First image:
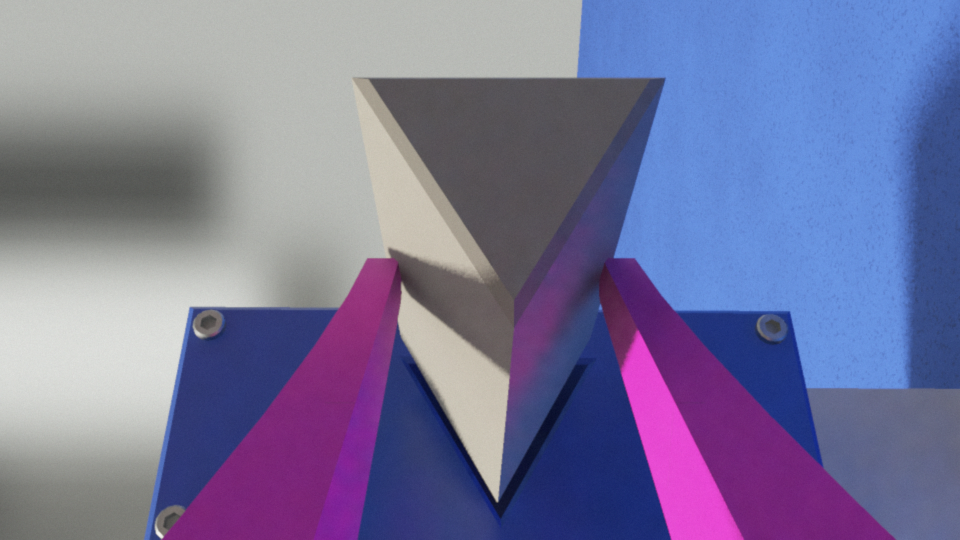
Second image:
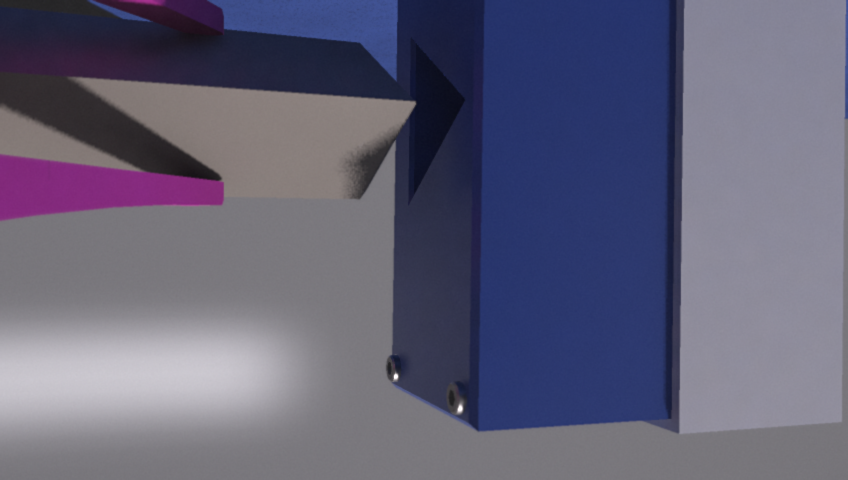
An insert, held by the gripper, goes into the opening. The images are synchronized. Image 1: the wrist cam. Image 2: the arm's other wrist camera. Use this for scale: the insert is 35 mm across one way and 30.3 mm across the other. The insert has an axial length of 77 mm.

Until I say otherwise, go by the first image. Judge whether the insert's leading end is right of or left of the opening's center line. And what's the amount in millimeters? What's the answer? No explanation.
0.9 mm left

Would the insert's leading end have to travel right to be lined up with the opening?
yes

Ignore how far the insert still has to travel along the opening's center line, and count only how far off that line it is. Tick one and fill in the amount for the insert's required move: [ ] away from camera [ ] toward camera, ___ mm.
Away from camera, 0.9 mm

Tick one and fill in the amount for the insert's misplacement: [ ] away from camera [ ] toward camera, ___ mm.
Toward camera, 0.9 mm

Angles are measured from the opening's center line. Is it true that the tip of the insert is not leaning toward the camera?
Yes

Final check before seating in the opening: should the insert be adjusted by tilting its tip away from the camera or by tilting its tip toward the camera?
It should be adjusted by tilting its tip 5° toward the camera.

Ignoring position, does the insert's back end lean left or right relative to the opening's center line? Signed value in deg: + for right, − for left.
0

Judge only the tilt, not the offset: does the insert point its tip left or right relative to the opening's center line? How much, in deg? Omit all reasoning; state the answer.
0 degrees

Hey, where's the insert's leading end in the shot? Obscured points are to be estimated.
[496, 391]

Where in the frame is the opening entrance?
[499, 410]

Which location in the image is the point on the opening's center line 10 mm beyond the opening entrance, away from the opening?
[501, 388]

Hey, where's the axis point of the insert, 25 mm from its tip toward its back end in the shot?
[499, 338]

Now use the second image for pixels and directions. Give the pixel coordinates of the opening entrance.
[426, 114]

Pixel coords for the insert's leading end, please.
[381, 115]

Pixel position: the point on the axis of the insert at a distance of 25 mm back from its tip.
[266, 108]

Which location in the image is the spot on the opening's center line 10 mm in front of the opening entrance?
[382, 111]

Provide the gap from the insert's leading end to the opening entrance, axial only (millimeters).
10.4

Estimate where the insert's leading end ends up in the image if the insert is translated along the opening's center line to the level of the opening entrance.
[427, 118]

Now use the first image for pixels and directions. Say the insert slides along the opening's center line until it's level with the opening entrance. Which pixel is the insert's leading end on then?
[494, 414]
